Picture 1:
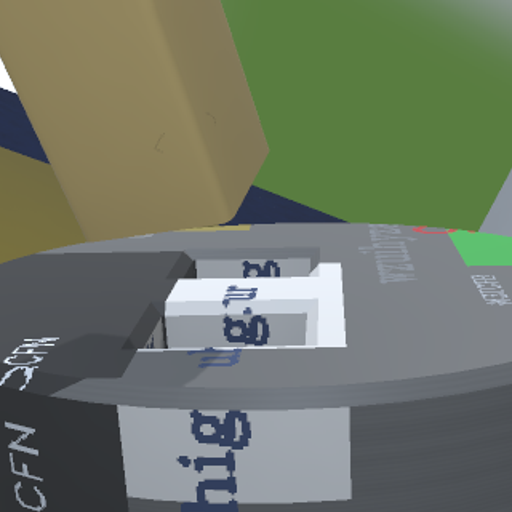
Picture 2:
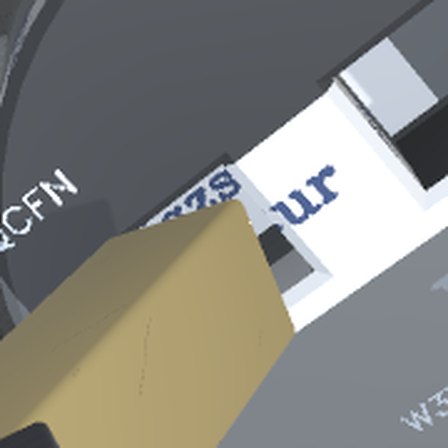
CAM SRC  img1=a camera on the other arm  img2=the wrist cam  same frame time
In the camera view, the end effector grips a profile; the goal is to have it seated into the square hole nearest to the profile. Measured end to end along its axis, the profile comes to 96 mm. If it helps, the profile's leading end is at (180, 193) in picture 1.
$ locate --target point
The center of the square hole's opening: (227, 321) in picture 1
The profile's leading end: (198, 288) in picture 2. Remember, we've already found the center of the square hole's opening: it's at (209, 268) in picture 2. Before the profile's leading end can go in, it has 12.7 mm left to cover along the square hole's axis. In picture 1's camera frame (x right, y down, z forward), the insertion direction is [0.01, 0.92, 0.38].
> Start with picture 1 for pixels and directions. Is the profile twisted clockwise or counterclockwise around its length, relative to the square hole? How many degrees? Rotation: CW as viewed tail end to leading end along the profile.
14.9° clockwise
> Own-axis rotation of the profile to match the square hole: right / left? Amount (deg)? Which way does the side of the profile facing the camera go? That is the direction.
14.9° right
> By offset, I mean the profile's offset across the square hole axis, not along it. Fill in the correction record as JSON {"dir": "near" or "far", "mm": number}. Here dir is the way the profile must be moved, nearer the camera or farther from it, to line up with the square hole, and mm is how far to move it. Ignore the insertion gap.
{"dir": "near", "mm": 0.7}
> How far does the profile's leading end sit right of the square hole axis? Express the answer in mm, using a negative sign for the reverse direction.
-3.7
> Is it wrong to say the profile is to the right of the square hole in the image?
Yes
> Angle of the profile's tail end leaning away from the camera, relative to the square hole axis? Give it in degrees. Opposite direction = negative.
-15.3
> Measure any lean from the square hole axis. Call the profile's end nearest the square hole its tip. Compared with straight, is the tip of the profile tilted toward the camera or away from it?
The tip is tilted 15.3° away from the camera.
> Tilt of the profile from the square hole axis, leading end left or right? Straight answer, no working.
Right
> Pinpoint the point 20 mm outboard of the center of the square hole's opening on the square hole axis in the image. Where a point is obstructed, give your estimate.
(214, 113)
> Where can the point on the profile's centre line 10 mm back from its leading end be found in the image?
(140, 93)
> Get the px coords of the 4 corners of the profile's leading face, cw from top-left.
(137, 168), (271, 146), (231, 222), (82, 243)
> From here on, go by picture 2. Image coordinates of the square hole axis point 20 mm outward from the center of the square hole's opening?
(226, 347)
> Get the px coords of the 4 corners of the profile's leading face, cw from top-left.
(101, 241), (239, 195), (298, 337), (159, 374)
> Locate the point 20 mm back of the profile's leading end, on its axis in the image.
(126, 370)
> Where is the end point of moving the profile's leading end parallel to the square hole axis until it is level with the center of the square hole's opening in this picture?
(188, 241)
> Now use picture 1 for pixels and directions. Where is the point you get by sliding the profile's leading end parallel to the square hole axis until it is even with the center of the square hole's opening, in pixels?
(190, 322)
